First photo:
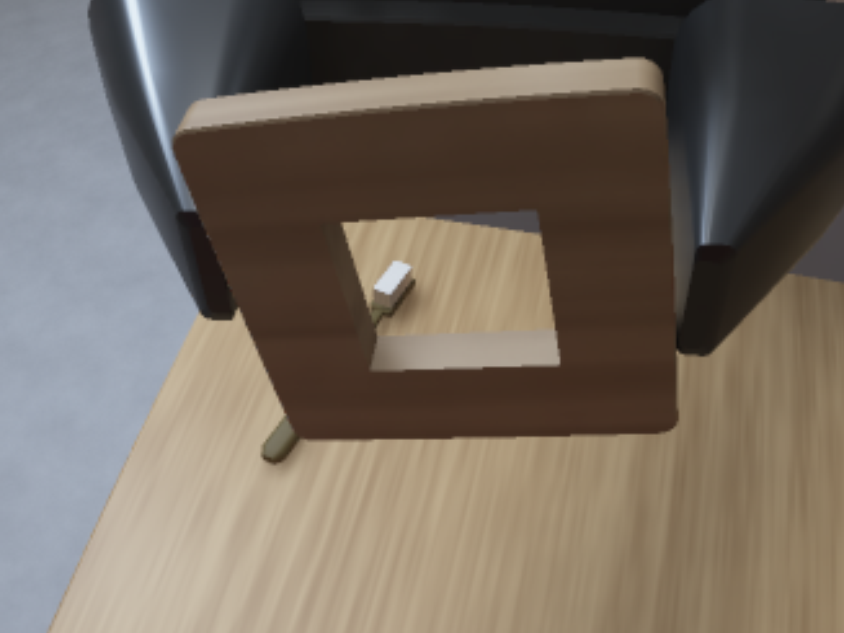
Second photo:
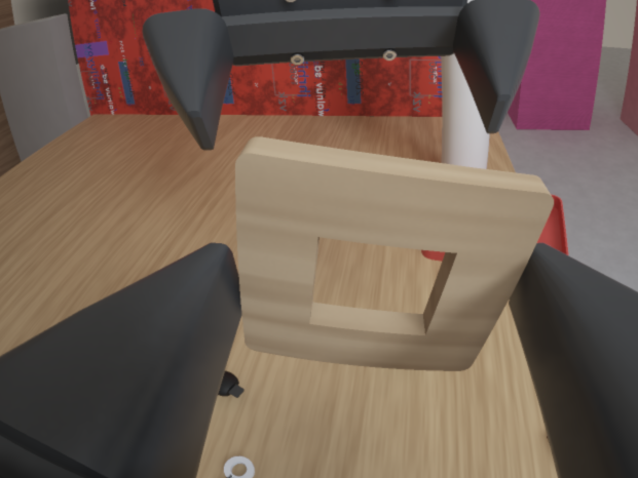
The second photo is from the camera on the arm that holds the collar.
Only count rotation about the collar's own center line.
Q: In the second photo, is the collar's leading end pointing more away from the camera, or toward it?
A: Away
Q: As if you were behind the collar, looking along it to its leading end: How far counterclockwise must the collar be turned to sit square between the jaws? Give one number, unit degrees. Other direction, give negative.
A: 9.2
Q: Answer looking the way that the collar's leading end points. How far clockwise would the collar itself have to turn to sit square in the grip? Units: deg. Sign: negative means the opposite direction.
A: -9.2
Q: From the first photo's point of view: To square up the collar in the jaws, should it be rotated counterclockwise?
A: No
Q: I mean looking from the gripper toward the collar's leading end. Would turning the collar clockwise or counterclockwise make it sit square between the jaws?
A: Counterclockwise
